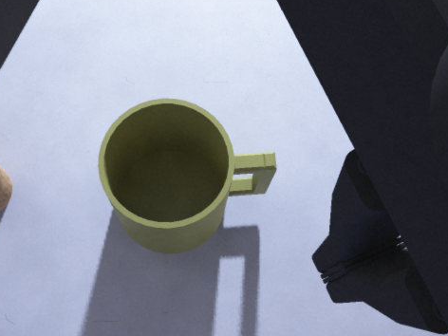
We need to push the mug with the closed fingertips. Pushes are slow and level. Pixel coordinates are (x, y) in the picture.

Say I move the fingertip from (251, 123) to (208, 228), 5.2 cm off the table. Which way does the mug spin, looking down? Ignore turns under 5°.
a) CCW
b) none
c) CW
c
